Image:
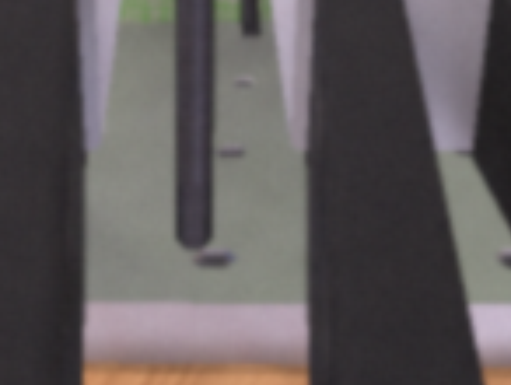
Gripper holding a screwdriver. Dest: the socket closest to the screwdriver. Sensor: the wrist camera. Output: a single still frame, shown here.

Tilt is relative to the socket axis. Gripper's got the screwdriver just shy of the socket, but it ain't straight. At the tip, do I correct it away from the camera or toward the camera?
Toward

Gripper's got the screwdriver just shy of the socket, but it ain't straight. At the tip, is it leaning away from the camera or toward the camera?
Away

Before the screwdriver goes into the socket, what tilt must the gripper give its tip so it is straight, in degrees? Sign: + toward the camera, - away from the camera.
+12.5°

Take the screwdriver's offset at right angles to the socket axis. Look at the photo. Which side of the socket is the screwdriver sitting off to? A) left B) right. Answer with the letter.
A

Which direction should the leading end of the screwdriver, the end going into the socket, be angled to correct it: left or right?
right

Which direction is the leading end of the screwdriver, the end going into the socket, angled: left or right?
left

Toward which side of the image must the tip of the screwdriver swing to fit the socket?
Right

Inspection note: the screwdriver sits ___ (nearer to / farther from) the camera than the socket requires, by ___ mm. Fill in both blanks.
Nearer to, 9.3 mm

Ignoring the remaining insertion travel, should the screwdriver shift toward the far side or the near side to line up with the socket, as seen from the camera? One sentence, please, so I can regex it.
It should shift toward the far side.
